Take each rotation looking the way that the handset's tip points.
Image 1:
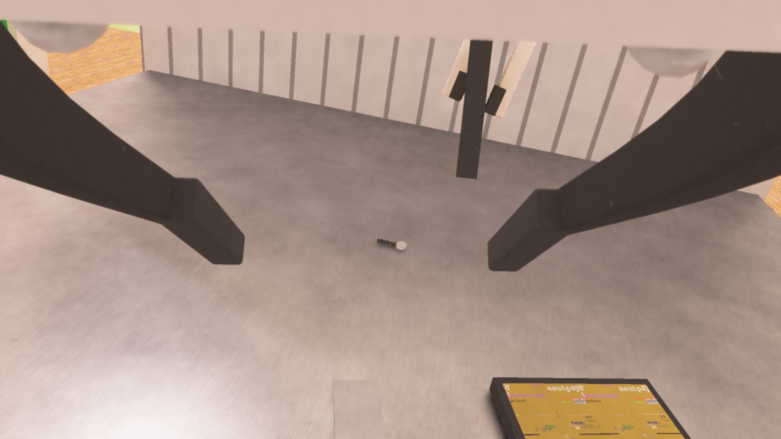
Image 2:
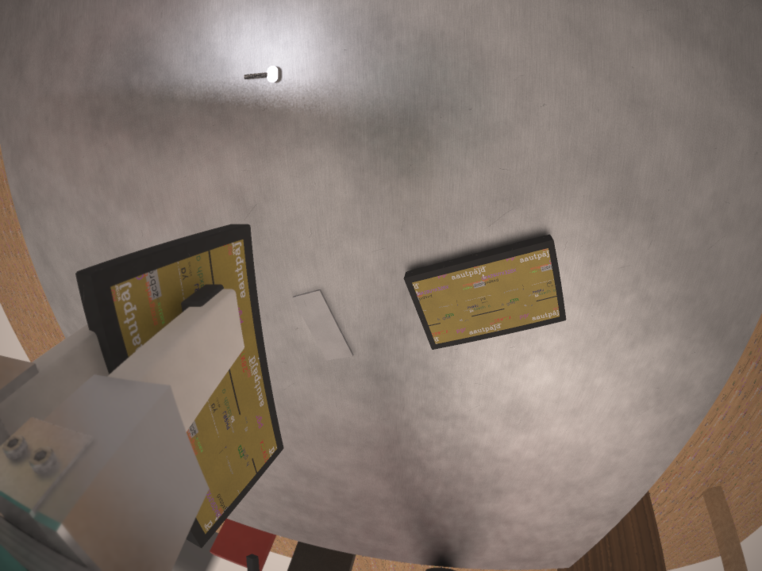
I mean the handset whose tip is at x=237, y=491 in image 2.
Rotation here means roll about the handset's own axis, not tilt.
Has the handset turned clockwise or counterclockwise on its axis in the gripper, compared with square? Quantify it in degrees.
17 degrees clockwise
